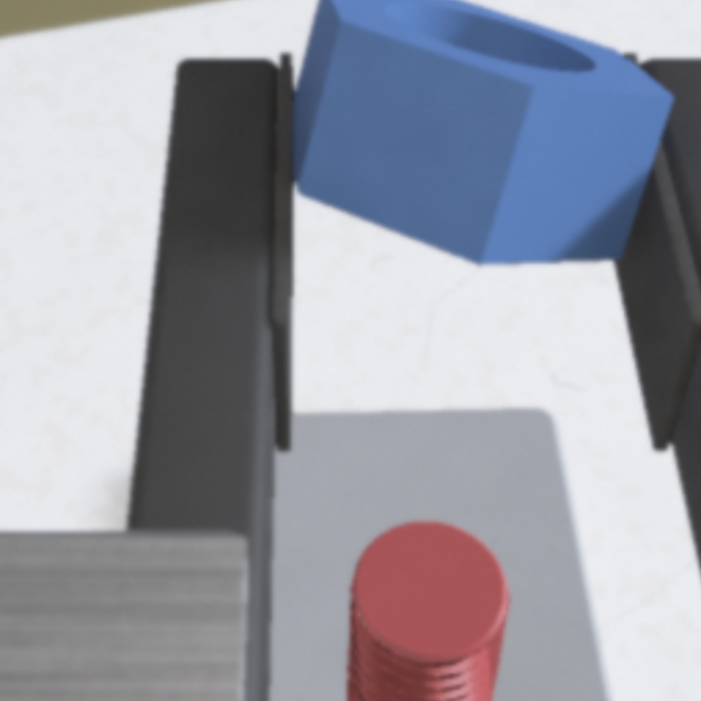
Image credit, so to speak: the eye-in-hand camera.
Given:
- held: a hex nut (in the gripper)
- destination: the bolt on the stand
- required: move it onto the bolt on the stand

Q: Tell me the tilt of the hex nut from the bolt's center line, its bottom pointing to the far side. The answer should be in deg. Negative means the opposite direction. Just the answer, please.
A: -26.7
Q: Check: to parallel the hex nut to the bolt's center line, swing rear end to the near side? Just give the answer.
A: Yes
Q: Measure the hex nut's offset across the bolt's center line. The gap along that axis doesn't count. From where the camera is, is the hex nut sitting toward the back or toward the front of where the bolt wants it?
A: back
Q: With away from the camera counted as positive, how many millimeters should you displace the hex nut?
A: -6 mm
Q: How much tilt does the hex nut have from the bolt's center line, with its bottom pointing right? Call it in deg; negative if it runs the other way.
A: -10.5
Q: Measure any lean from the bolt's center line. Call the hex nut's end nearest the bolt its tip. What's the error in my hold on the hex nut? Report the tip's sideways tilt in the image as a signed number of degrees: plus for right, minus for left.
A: -10.5°
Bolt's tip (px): [430, 585]
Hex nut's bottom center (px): [443, 196]
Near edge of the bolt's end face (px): [424, 653]
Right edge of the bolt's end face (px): [503, 594]
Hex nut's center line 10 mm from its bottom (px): [477, 79]
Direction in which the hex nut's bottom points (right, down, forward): [-0.24, 0.93, 0.26]
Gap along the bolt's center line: 47 mm
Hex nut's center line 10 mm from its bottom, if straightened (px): [451, 101]
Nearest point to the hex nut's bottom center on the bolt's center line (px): [464, 253]
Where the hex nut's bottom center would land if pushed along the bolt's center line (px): [414, 529]
